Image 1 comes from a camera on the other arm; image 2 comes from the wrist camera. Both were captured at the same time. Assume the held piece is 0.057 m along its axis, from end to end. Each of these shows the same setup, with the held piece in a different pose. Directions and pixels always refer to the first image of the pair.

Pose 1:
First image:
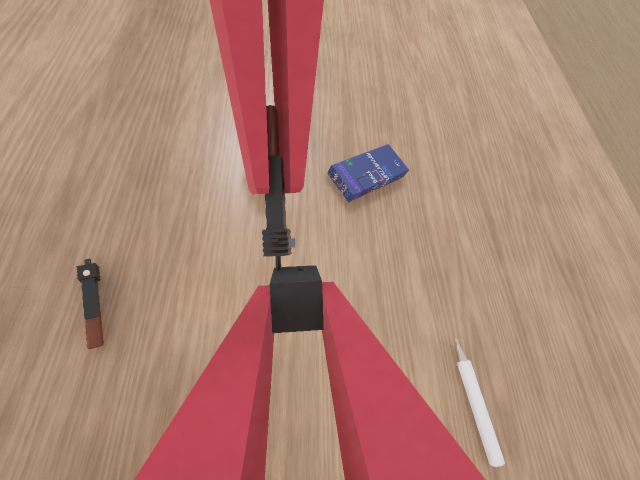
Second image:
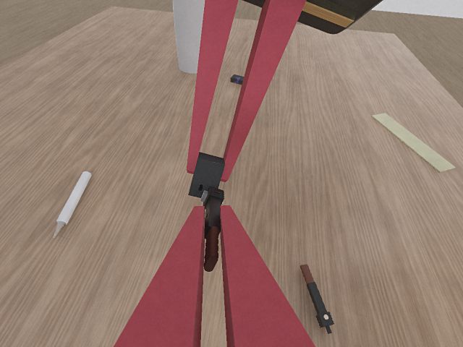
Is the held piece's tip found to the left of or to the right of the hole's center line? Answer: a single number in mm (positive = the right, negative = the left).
-8.0

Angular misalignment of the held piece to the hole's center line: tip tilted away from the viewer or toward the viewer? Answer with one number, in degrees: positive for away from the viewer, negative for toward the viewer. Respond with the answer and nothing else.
-6
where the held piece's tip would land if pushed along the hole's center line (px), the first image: (278, 270)
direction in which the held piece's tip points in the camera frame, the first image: [0.04, 1.00, 0.02]

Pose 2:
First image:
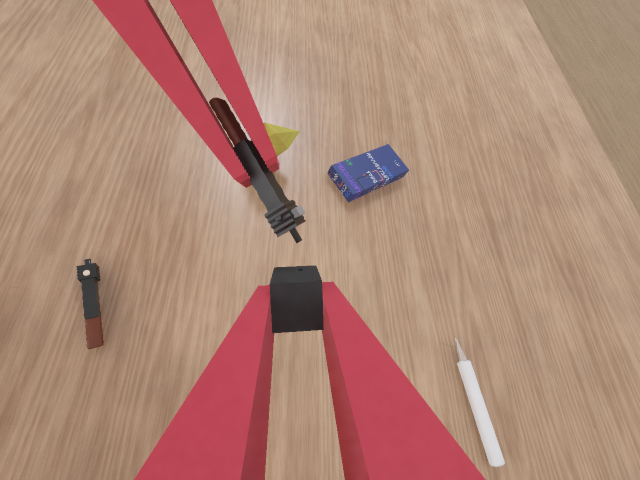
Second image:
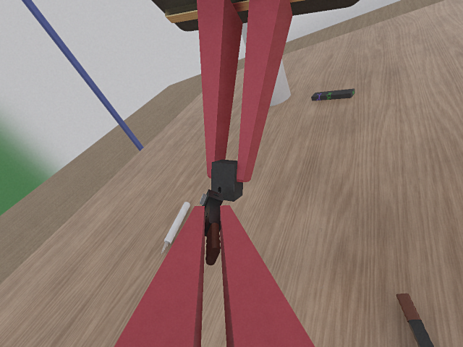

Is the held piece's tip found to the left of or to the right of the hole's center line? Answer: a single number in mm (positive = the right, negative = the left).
-0.1

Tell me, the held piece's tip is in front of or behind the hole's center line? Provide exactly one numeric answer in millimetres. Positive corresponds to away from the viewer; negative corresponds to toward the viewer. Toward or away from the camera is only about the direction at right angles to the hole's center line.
1.3

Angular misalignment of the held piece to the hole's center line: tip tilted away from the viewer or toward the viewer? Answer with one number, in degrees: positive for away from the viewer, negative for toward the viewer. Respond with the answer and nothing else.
-6
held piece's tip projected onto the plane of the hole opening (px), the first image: (300, 268)
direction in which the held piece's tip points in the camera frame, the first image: [0.50, 0.86, 0.05]

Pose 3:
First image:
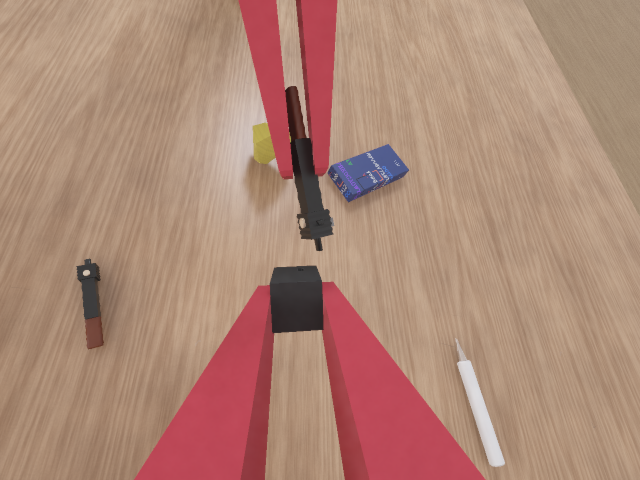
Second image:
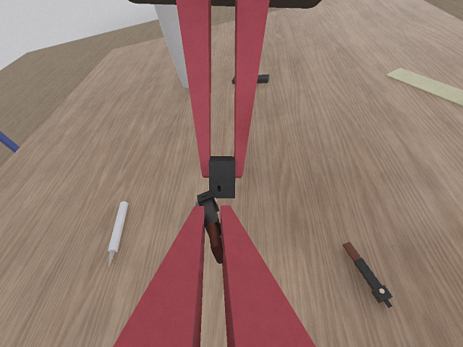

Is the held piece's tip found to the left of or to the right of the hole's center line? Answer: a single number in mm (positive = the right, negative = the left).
7.1

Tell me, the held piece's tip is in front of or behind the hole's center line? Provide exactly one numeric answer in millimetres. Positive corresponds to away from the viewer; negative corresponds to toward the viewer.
3.3

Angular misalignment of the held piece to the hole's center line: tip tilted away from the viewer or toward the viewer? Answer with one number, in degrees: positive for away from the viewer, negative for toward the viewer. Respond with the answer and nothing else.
0
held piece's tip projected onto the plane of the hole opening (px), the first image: (320, 266)
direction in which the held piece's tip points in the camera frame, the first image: [0.18, 0.97, 0.13]

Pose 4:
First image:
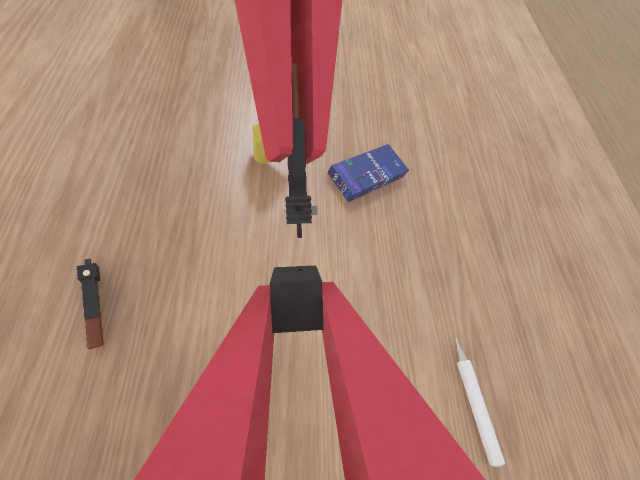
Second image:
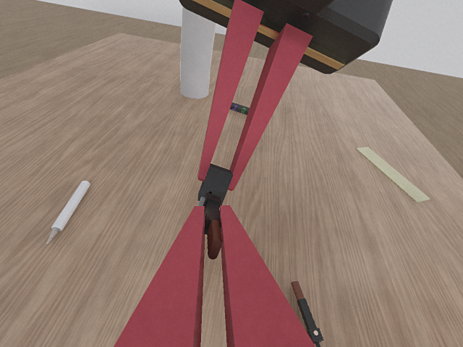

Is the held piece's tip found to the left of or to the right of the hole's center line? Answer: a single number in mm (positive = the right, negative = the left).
0.0

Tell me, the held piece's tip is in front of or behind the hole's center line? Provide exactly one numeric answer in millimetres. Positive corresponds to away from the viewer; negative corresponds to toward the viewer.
-0.1

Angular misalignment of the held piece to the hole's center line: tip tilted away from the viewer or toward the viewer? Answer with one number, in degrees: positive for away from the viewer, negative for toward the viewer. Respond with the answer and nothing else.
0
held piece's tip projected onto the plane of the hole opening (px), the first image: (301, 269)
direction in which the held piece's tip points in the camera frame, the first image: [0.03, 0.99, 0.12]

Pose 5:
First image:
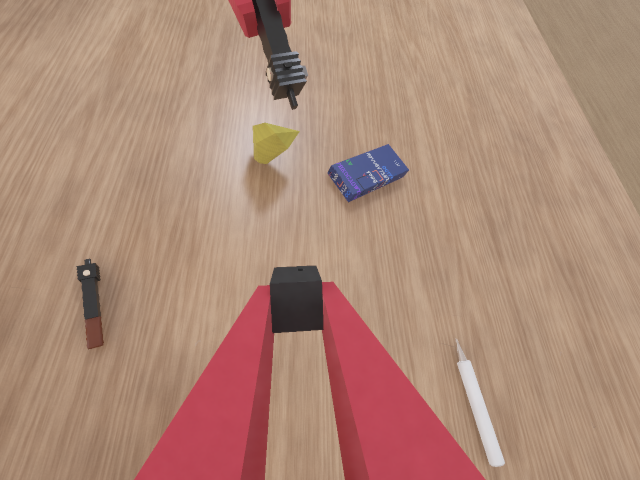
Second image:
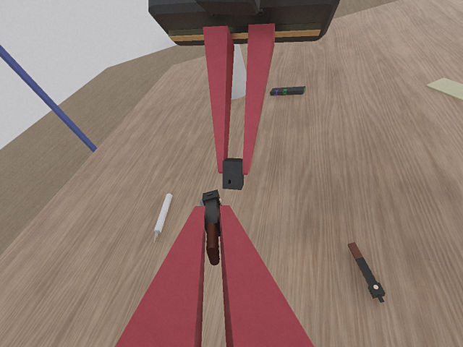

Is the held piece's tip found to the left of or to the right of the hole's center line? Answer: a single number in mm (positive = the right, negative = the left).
0.2

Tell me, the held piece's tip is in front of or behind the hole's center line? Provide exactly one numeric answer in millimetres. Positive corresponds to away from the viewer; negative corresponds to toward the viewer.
-7.0

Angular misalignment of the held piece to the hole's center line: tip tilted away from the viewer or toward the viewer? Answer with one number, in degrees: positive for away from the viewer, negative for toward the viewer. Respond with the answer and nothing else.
-2
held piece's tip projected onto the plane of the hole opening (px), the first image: (301, 274)
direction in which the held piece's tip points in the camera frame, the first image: [0.30, 0.95, 0.10]

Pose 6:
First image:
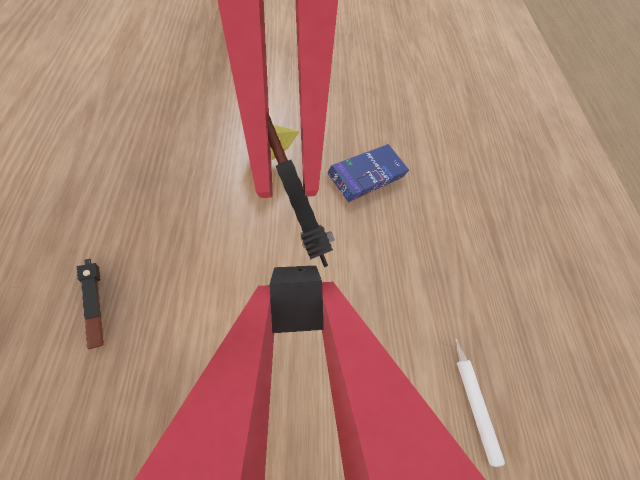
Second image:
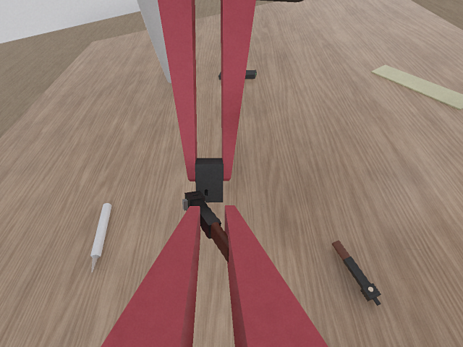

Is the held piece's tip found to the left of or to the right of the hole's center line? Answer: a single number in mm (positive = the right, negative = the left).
9.2

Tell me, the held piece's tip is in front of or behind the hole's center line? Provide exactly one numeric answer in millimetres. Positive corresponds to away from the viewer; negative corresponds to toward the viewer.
2.6
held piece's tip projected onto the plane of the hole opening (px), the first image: (326, 267)
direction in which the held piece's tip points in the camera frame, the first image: [0.38, 0.92, 0.12]
